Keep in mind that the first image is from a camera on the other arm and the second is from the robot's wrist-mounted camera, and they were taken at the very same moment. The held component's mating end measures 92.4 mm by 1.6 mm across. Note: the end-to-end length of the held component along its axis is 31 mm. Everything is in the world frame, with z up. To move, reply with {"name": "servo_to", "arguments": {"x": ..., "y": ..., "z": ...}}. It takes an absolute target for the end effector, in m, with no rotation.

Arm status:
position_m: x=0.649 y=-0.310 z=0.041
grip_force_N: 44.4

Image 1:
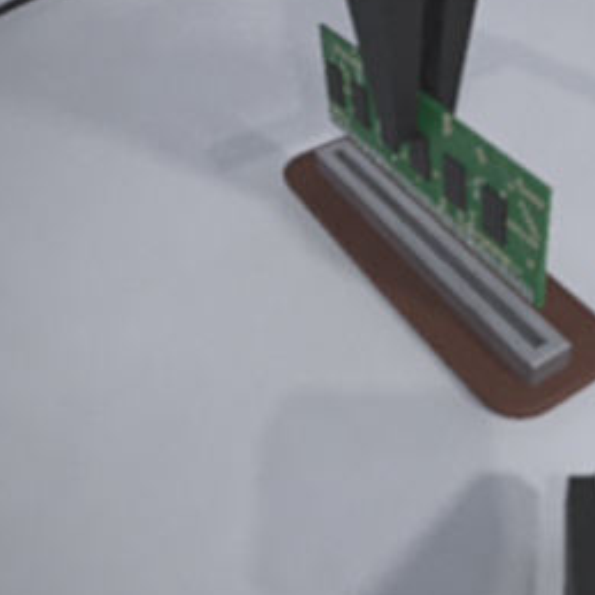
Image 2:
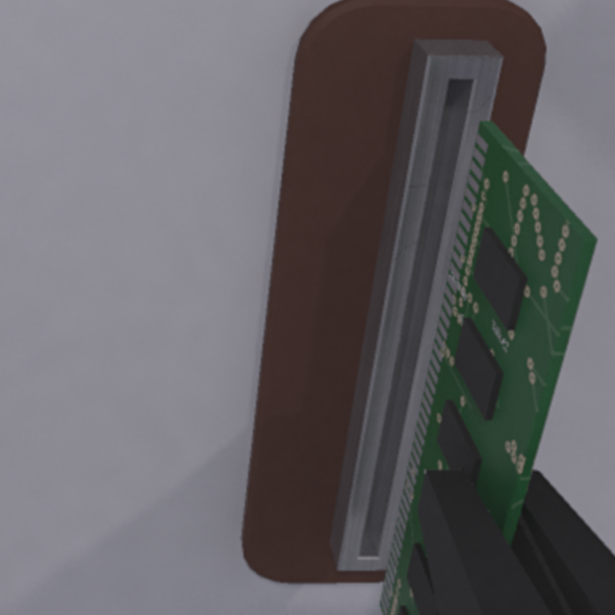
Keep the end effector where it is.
{"name": "servo_to", "arguments": {"x": 0.649, "y": -0.310, "z": 0.041}}
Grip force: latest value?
44.4 N
